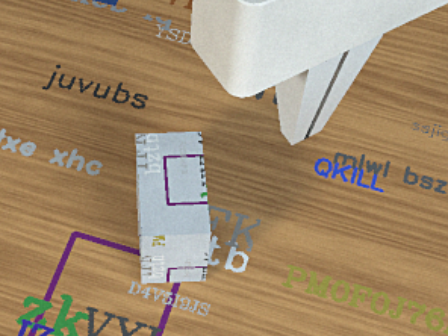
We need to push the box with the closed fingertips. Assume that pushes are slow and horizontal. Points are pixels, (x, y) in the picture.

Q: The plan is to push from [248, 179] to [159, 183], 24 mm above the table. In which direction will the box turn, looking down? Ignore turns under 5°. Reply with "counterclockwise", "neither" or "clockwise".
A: counterclockwise
